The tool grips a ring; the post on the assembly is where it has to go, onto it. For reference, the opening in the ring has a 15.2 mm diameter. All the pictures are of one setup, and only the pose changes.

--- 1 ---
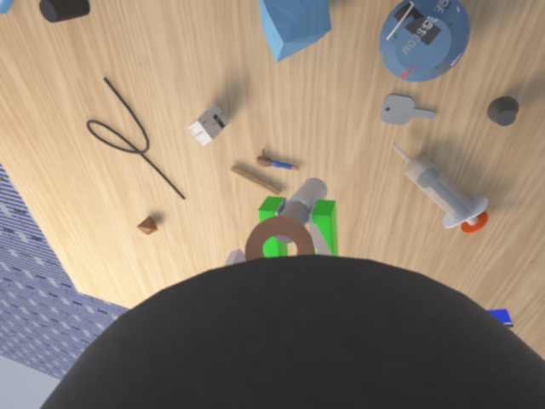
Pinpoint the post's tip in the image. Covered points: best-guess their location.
x=284, y=230
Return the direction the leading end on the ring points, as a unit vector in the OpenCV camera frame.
[0.04, -0.11, 0.99]
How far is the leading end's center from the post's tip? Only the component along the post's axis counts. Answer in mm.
13.7 mm

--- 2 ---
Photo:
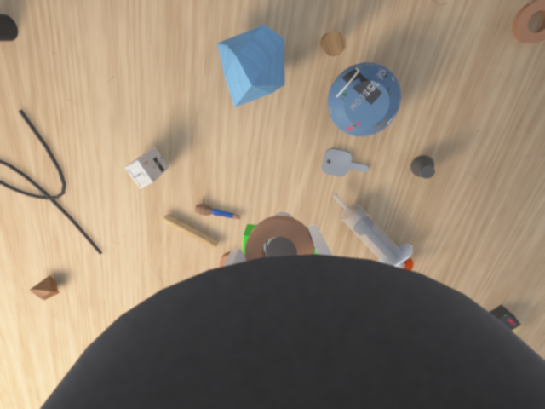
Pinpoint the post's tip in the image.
x=281, y=251
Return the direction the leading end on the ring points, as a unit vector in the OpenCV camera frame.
[0.11, -0.19, 0.97]
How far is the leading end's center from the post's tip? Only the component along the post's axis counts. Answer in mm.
Can't tell exactly when looking along the axis: about 0 to 8 mm. A side view would help.

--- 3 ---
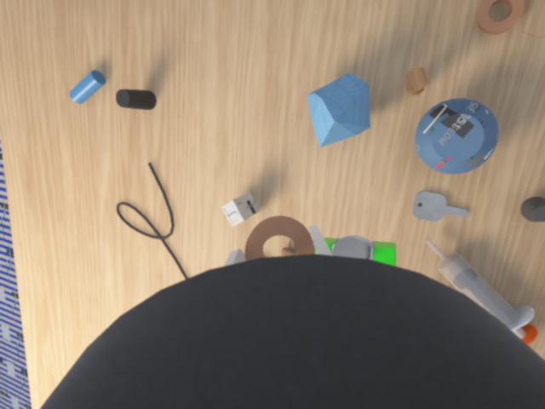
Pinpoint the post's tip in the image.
x=348, y=252
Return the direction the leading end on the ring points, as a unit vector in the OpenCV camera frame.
[0.04, -0.11, 0.99]
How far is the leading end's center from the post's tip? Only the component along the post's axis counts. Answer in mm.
Can't tell exactly when looking along the axis: about 0 to 13 mm. A side view would help.

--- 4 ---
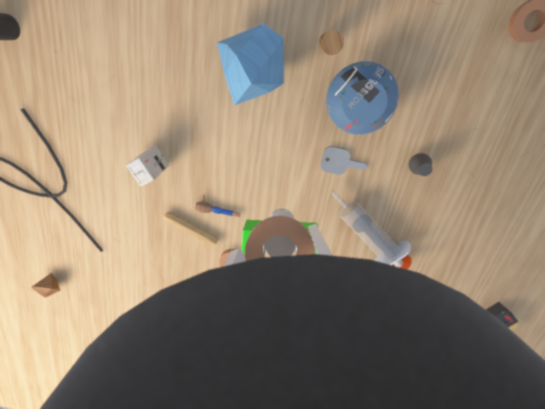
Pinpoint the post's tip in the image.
x=280, y=245
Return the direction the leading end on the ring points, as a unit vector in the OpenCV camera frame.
[0.04, -0.11, 0.99]
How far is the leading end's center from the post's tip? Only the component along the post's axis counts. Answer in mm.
Can't tell exactly when looking along the axis: about 0 to 12 mm. A side view would help.

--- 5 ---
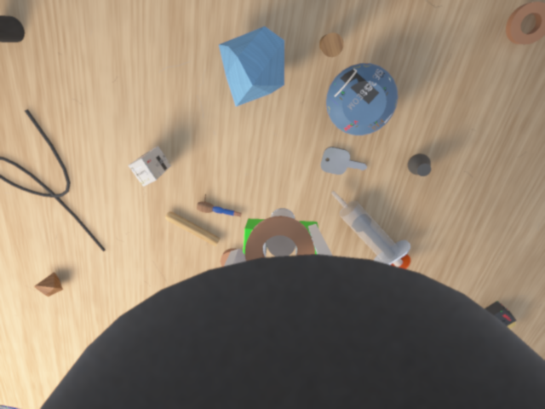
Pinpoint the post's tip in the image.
x=281, y=243
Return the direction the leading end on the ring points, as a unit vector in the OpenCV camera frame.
[0.04, -0.11, 0.99]
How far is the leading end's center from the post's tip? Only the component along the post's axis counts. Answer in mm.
Can't tell exactly when looking along the axis: about 0 to 16 mm. A side view would help.

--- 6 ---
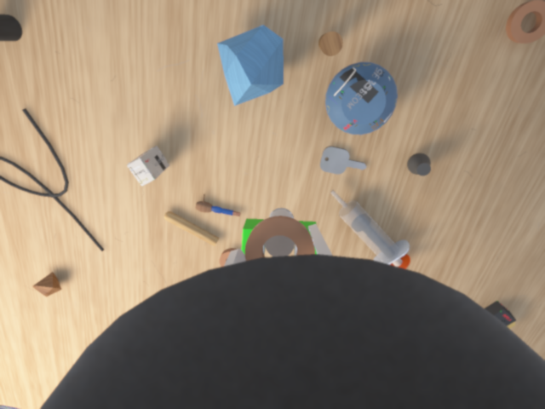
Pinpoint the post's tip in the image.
x=279, y=243
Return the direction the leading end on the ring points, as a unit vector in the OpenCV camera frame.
[0.04, -0.11, 0.99]
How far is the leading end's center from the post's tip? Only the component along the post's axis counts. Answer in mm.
Can't tell exactly when looking along the axis: about 0 to 15 mm. A side view would help.

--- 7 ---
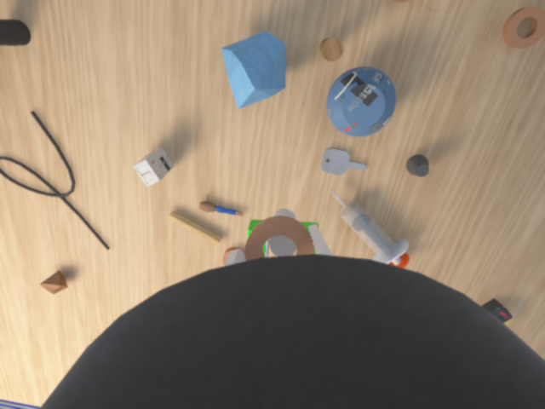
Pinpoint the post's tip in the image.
x=283, y=243
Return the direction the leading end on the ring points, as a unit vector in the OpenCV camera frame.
[0.04, -0.13, 0.99]
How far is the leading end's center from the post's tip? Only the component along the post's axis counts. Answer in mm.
Can't tell exactly when looking along the axis: about 6 to 24 mm. A side view would help.

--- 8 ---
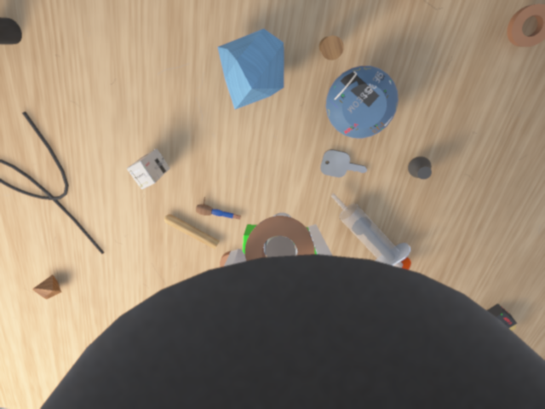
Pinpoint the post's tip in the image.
x=280, y=250
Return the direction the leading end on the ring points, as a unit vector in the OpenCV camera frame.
[0.09, -0.13, 0.99]
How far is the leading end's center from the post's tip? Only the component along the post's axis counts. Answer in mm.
Can't tell exactly when looking along the axis: about 0 to 14 mm. A side view would help.
